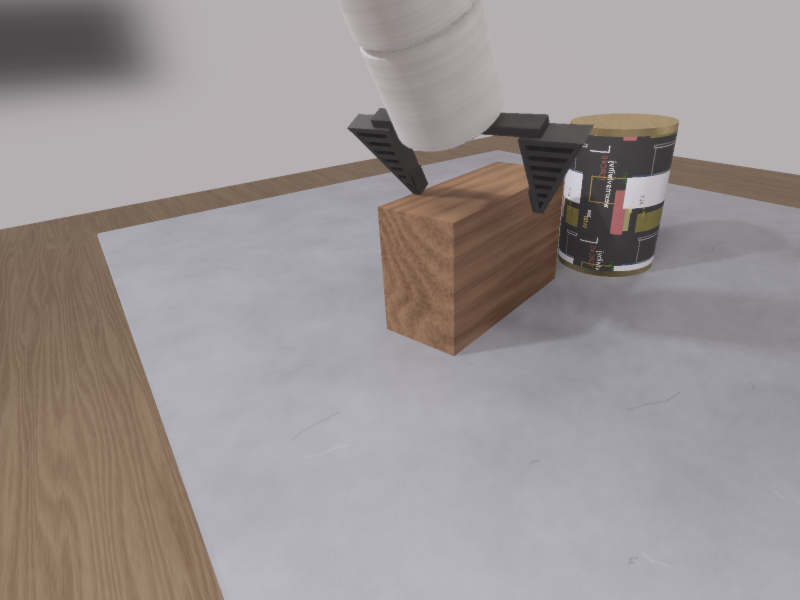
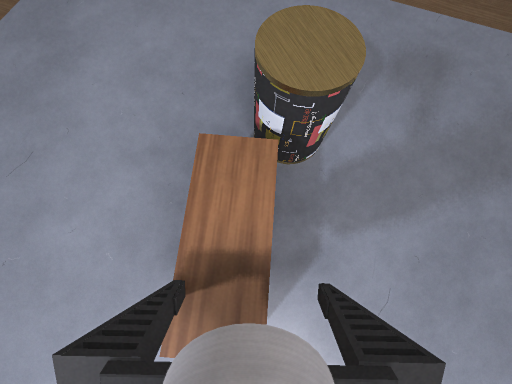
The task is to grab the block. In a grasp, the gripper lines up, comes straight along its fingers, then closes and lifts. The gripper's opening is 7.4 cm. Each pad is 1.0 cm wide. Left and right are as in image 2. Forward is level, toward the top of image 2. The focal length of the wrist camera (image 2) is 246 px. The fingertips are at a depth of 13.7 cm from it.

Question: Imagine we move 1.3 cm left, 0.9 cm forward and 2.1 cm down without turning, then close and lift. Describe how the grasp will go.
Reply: It's held firmly, and lifts cleanly.
